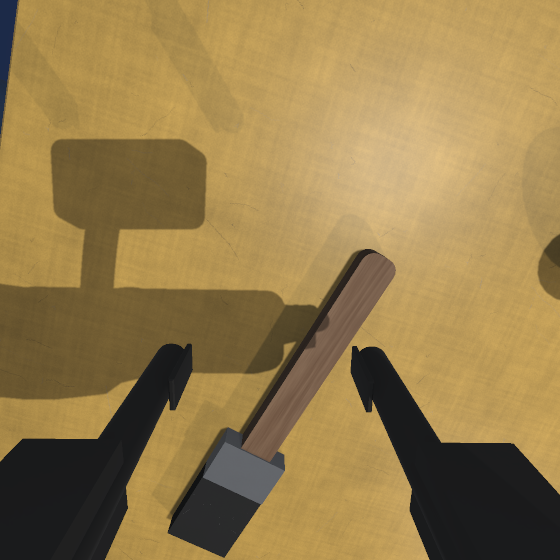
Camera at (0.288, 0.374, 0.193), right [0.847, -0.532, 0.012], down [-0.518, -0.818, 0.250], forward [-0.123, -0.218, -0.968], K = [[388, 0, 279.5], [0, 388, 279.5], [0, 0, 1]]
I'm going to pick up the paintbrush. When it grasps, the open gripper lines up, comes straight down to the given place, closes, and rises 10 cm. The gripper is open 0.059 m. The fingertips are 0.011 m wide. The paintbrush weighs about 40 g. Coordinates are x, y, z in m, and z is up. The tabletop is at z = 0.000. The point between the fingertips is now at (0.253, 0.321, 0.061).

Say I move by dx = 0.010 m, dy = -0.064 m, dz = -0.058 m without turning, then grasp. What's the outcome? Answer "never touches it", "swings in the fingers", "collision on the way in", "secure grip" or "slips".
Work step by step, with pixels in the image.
Open fingertips: (297, 391) and (404, 392)
Their height above the table: 0.003 m
Way in: a finger hits the paintbrush at (274, 400).
Answer: collision on the way in
